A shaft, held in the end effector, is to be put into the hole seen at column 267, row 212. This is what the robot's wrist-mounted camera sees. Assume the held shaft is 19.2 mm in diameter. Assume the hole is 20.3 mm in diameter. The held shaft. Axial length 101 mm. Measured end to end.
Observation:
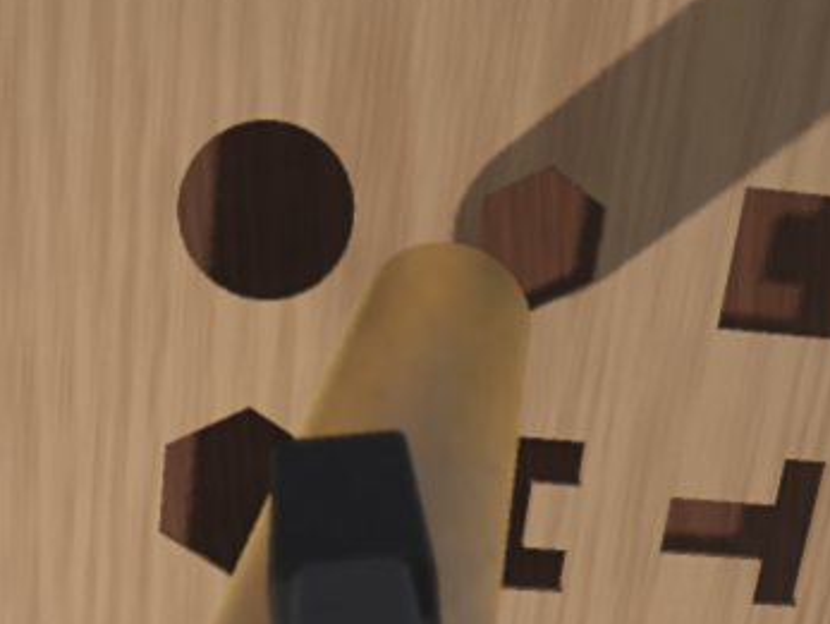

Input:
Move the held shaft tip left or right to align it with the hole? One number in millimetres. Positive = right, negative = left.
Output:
-18.6
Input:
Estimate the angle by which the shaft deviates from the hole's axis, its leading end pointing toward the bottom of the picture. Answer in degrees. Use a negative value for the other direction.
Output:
-6
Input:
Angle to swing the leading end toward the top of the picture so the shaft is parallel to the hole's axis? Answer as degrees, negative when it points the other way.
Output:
-6
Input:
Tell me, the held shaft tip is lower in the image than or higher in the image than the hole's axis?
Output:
Lower
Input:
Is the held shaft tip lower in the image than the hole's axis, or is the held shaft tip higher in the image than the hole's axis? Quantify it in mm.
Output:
10.7 mm lower
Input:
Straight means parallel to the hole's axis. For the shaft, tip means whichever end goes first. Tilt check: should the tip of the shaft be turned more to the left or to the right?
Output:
left
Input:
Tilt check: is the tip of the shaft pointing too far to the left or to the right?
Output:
right
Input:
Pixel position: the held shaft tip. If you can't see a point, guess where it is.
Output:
[444, 323]
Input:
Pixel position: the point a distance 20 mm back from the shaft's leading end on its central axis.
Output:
[426, 386]
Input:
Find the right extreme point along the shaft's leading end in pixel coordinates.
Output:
[512, 326]
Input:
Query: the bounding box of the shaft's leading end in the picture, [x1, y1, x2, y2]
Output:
[376, 255, 512, 387]
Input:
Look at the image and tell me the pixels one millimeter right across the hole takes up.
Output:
8.8
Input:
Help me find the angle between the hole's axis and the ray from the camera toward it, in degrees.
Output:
9
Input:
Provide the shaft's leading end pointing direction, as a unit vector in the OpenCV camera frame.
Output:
[0.14, -0.47, 0.87]
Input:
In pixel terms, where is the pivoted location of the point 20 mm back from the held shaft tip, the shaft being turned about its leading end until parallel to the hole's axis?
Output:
[477, 368]
